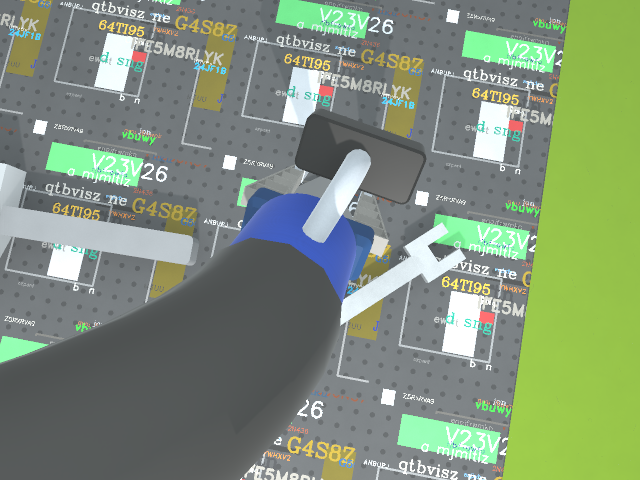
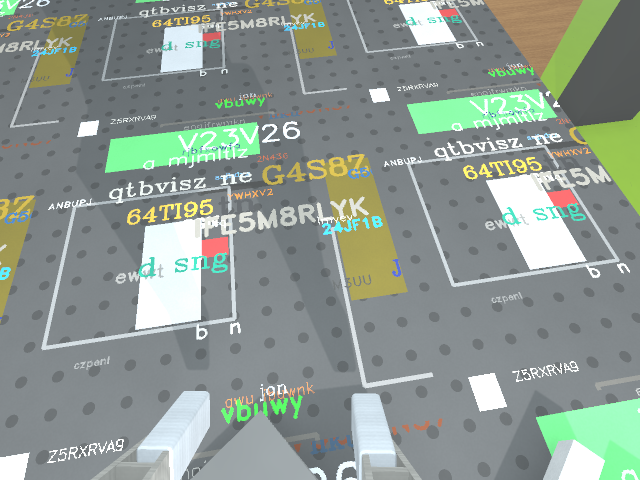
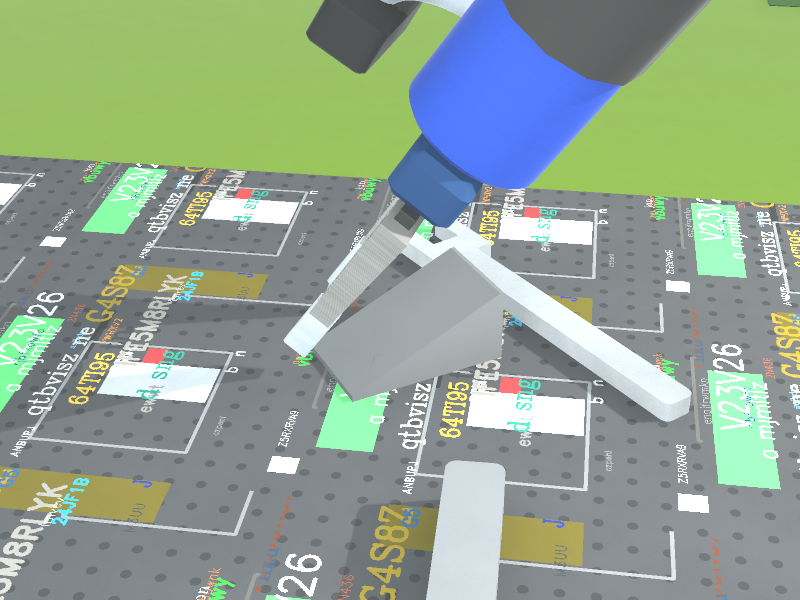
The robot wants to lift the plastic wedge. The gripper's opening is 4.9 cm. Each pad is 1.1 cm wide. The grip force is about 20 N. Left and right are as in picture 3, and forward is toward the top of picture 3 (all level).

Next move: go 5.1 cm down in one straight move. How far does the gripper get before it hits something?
About 1.3 cm
